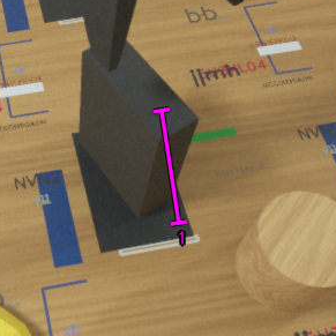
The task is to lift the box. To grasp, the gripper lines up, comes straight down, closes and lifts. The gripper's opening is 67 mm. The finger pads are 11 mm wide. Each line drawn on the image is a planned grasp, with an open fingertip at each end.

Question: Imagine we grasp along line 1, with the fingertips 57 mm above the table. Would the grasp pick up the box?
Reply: No
